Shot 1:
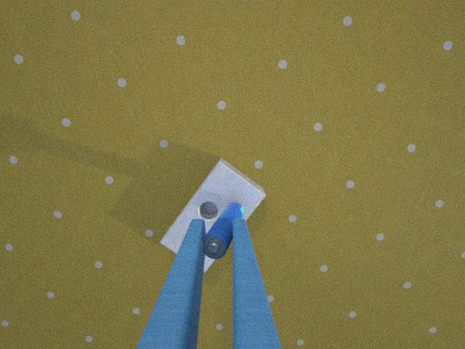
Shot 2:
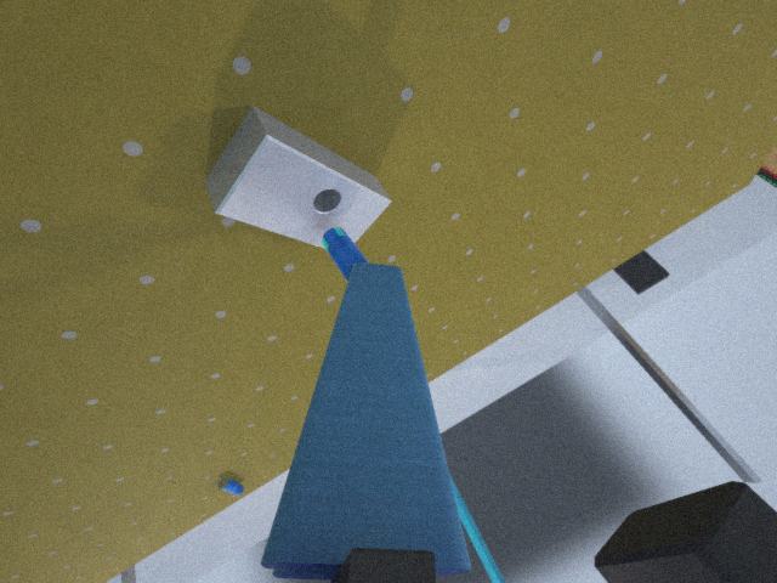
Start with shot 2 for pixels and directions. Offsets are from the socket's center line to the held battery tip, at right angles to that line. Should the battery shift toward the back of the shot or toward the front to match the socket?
Toward the front
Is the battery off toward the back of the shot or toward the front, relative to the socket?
Toward the back
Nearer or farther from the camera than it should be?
farther
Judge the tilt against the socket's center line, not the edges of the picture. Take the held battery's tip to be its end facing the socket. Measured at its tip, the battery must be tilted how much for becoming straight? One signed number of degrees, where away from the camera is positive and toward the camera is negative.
-10°
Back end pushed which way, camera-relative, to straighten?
Away from the camera.
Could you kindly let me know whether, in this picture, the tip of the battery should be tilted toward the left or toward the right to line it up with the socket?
The tip should be tilted toward the right.
